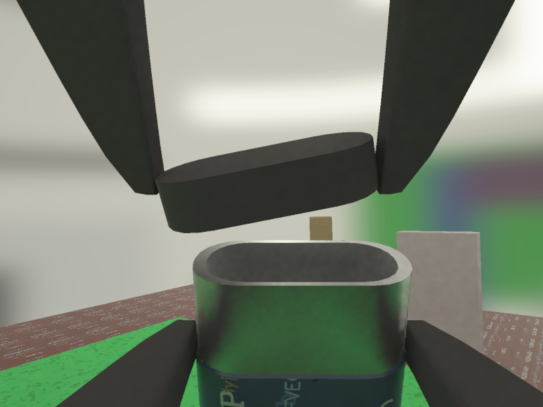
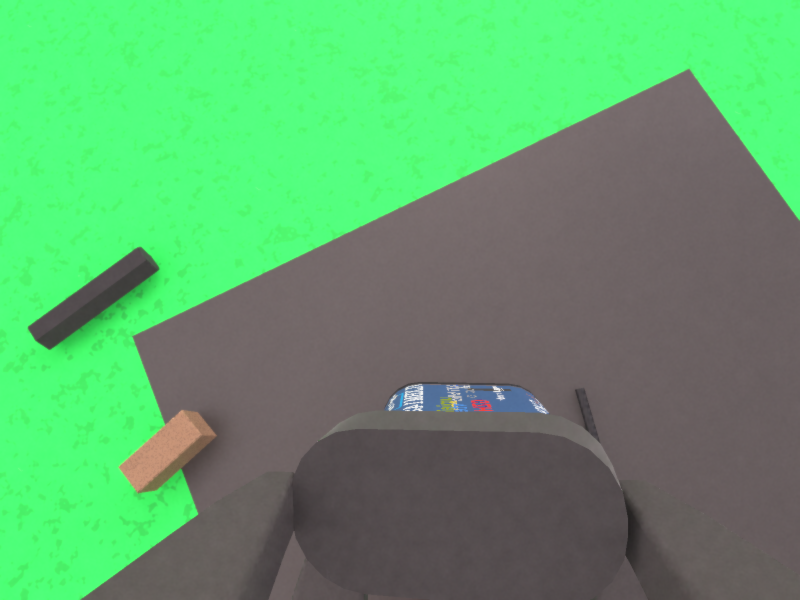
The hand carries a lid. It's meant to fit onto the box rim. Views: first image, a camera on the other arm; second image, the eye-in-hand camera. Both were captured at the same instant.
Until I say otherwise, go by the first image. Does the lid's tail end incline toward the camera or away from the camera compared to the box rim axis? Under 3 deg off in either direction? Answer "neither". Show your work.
Leading end at [272, 201]
10 mm back along its center line: [265, 166]
If it were straight, that would be at [272, 166]
The difference has a component of 0.1 px toward the camera
At about 0.76 px/mm, that's 0.1 / 0.76 = 0.1 mm
Its tail end leans asin(0.1 / 10) = 1° that way, so its leading end points away from the camera
=> neither
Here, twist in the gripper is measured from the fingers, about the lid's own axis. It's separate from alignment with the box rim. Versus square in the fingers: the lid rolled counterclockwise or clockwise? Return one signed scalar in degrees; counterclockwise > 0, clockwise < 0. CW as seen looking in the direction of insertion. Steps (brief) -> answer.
Across its leading end, its midline runs from [170, 221] to [375, 181]
Square in the fingers, that would run from [172, 219] to [376, 182]
So it's rolled about 3° counterclockwise
=> 3
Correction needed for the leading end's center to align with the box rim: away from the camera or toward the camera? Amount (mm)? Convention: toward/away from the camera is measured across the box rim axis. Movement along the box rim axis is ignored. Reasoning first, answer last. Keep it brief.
The first image: leading end at [272, 201], box rim at [300, 260]
The second image: leading end at [458, 487], box rim at [488, 524]
Let g be the gap along the axis, d the offset away from the first image's camera, and s the offset to the right in the first image
s ≈ -7.6 mm
In the first image it looks 15.8 mm out along the axis: 0.91 g + 0.42 d + 0.02 s = 15.8
In the second image it looks -7.6 mm out along the axis: 0.42 g - 0.87 d + 0.25 s = -7.6
Solving: g = 11.9 mm, d = 12.3 mm
=> toward, 12.3 mm
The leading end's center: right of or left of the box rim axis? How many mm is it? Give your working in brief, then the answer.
Leading end at [272, 201], box rim at [300, 260]
Gap along the axis ≈ 11.9 mm
Pushed straight on, it lands at [272, 241]
Its miss has a component of 28.1 px left
Scale that way ≈ 3.7 px/mm
Offset = 28.1 / 3.7 = 7.6 mm
=> left, 7.6 mm
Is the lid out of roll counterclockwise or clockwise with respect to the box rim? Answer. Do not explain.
counterclockwise
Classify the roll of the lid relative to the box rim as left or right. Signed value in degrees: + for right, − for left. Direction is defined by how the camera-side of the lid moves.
3
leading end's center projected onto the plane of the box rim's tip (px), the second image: [454, 466]
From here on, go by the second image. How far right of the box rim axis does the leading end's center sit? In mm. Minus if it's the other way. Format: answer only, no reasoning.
-4.5
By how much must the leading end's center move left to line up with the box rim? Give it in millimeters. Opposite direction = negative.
-4.5
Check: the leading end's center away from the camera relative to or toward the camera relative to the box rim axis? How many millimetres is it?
toward, 13.7 mm
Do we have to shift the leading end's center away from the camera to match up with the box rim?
yes
